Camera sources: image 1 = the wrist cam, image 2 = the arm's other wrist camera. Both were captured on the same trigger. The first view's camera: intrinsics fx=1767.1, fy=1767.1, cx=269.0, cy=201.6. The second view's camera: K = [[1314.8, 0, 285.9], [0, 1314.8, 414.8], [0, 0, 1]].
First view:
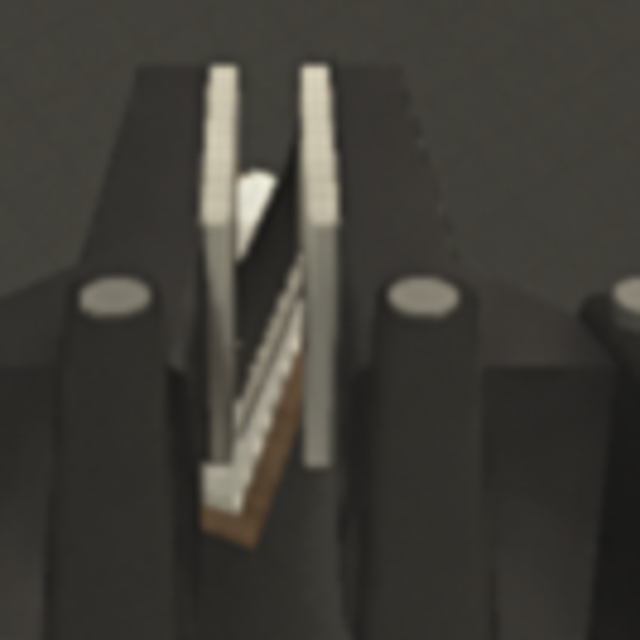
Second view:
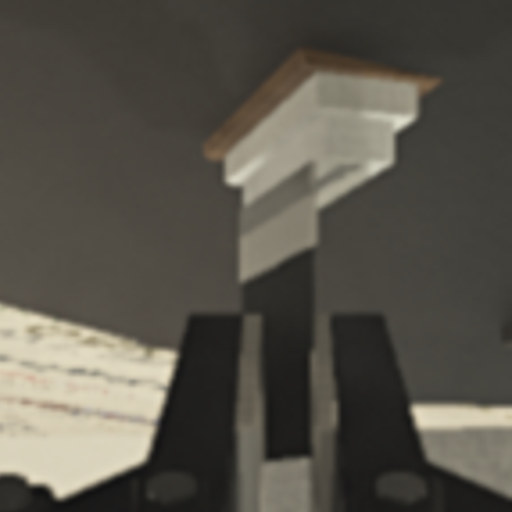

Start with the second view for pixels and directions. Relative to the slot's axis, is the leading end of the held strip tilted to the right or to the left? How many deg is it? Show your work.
Leading end at [275, 186]
30 mm back along its center line: [275, 424]
If it were straight, that would be at [273, 424]
The difference has a component of 1.9 px to the right
At about 8.05 px/mm, that's 1.9 / 8.05 = 0.2 mm
Its tail end leans asin(0.2 / 30) = 0° that way
Final answer: 0°
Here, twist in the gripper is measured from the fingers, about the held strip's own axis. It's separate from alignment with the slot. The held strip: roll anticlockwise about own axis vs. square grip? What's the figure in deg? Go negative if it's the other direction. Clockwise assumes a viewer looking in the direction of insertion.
-20
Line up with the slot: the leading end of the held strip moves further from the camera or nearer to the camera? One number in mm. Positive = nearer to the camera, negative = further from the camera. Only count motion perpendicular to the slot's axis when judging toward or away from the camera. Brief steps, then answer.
The second view: leading end at [275, 186], slot at [311, 191]
The first view: leading end at [282, 334], slot at [239, 308]
Let g be the gap along the axis, d the offset away from the second view's camera, and s the offset to the right in the second view
s ≈ -4.6 mm
In the second view it looks -0.6 mm out along the axis: 0.97 g + 0.24 d = -0.6
In the first view it looks -2.8 mm out along the axis: 0.46 g + 0.89 d + 0.02 s = -2.8
Solving: g = 0.2 mm, d = -3.1 mm
Final answer: -3.1
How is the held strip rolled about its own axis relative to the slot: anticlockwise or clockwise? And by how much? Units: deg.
2° clockwise
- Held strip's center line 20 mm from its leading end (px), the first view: [283, 242]
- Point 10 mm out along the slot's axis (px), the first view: [238, 263]
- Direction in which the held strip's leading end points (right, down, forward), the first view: [0.00, 0.51, 0.86]
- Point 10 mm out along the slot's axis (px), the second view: [311, 268]
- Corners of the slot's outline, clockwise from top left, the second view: [270, 213], [342, 164], [359, 166], [285, 214]
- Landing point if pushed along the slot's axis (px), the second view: [275, 185]
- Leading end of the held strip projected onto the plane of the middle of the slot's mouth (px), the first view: [282, 335]
